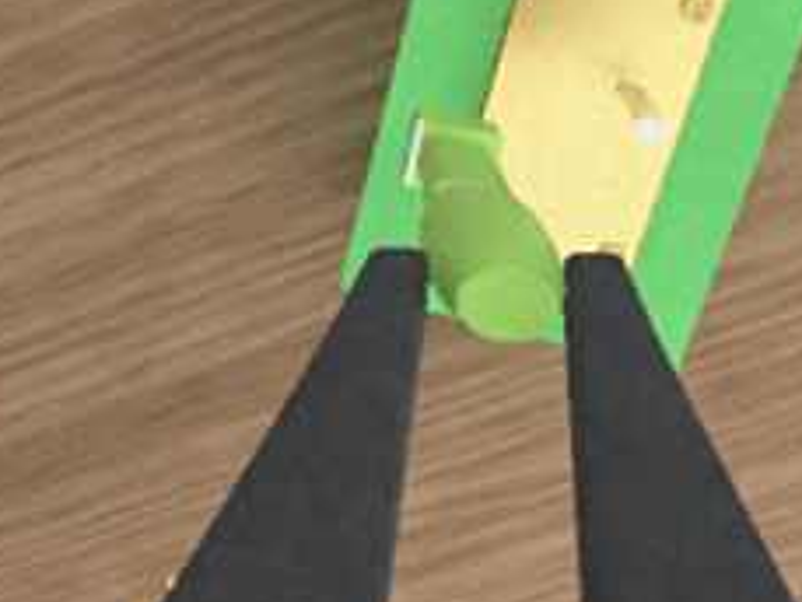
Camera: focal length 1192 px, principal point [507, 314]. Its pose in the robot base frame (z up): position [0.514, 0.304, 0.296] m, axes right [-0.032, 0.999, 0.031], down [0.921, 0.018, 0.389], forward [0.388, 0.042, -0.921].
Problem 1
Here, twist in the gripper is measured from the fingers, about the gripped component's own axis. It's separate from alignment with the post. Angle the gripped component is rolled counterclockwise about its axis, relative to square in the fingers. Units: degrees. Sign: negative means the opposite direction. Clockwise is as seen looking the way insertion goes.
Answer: -11.3
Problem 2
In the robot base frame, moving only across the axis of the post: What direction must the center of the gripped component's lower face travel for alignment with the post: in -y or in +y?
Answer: +y
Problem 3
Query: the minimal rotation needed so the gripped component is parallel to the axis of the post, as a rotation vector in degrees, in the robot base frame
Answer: [5, 5, 0]
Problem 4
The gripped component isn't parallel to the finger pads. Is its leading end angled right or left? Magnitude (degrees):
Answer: 6.8° left
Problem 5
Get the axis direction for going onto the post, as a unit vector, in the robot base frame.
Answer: [0.00, 0.00, -1.00]
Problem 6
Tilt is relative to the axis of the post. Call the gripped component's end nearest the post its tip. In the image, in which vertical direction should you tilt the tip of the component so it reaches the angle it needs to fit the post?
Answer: Up
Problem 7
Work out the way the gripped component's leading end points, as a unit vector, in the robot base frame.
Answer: [0.08, -0.08, -0.99]
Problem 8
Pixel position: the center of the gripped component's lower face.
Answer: [448, 145]
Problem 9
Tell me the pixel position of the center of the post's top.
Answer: [653, 129]
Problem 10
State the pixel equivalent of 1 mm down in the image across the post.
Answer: 5.6
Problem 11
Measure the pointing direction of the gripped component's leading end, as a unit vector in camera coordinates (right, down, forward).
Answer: [-0.11, -0.31, 0.94]
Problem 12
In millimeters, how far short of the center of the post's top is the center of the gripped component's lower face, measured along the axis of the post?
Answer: 10.2 mm
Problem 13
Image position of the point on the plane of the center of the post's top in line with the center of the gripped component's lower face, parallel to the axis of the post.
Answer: [449, 130]
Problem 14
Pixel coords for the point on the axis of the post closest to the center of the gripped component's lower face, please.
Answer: [661, 144]
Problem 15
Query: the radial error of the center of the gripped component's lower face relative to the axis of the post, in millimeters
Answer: 35.4
